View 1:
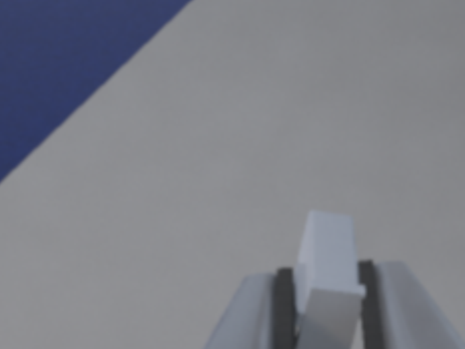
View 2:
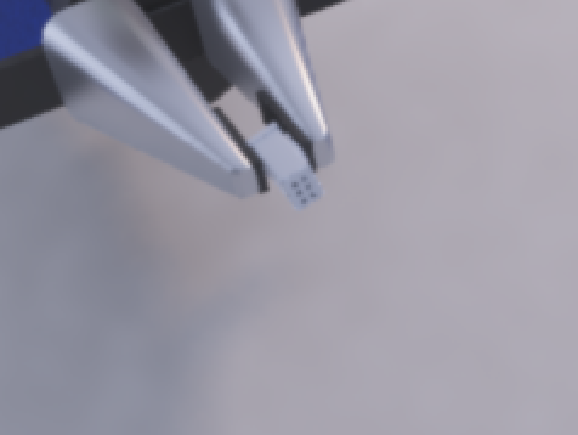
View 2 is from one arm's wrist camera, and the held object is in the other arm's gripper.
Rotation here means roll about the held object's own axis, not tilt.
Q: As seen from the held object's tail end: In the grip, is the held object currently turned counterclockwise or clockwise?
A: Clockwise
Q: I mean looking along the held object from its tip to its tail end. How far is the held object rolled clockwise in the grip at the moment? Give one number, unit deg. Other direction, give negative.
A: -15
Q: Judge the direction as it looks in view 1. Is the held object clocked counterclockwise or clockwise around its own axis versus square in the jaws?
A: Clockwise
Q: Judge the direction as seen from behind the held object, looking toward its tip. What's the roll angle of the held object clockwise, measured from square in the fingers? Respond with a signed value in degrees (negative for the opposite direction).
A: 15
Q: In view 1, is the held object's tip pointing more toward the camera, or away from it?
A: Away
